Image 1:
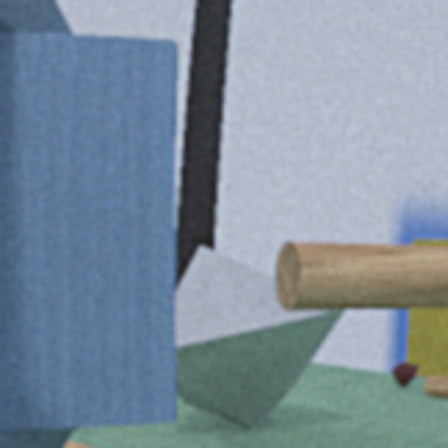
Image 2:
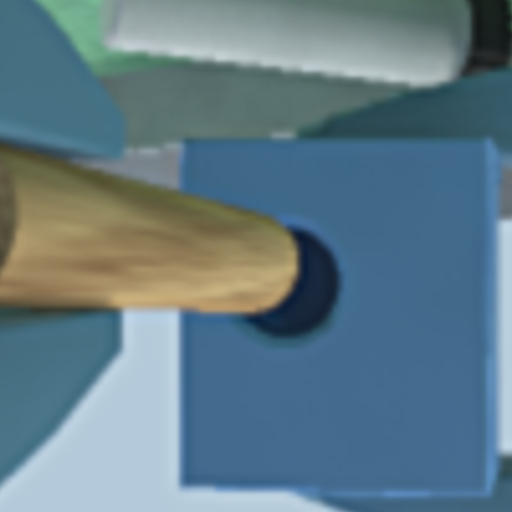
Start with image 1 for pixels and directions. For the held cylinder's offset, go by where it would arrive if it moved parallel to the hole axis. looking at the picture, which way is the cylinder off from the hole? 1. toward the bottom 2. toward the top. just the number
1
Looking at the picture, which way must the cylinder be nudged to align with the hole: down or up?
Up
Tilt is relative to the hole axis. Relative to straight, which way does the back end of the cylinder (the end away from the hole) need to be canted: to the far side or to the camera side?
Camera side
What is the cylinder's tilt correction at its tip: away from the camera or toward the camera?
The tip needs 3° away from the camera.
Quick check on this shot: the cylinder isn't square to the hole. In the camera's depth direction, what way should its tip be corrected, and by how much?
Away from the camera, 3°
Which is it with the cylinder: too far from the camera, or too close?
Too close to the camera, 1.0 mm.
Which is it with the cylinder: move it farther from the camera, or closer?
Move it farther from the camera, 1.0 mm.
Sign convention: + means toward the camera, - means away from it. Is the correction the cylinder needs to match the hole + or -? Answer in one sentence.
The correction is -.
